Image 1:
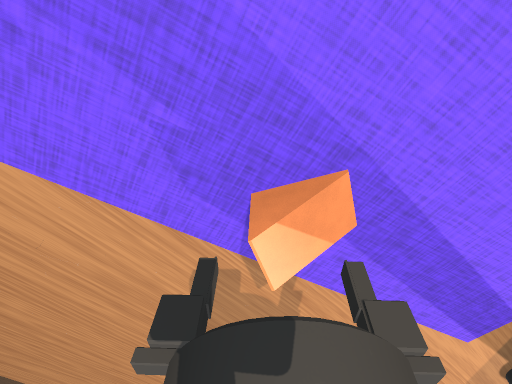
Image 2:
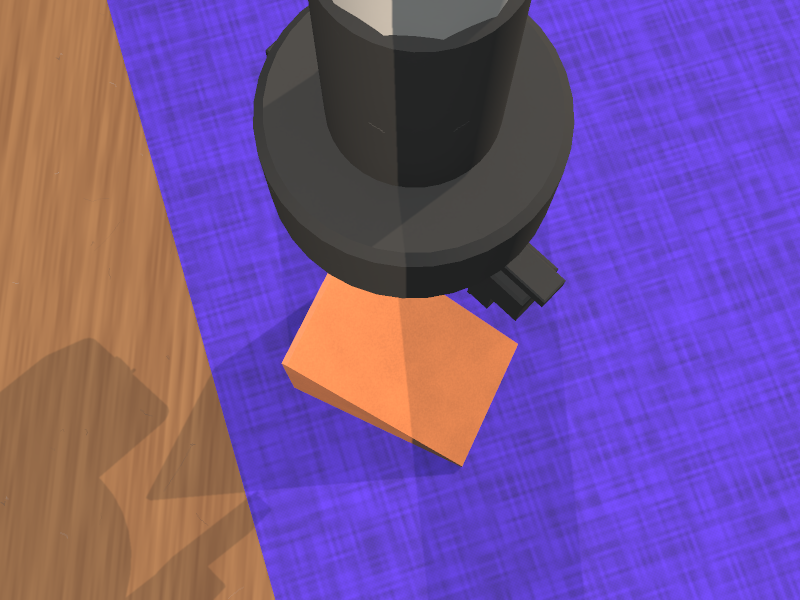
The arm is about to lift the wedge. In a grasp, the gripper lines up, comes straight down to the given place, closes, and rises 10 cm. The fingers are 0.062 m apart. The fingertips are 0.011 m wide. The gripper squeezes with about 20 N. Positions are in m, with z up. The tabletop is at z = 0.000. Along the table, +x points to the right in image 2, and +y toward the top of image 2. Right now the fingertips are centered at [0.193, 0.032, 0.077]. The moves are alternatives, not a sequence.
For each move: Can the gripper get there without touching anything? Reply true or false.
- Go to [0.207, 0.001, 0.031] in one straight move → false
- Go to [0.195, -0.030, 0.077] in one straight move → true
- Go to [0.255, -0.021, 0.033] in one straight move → true
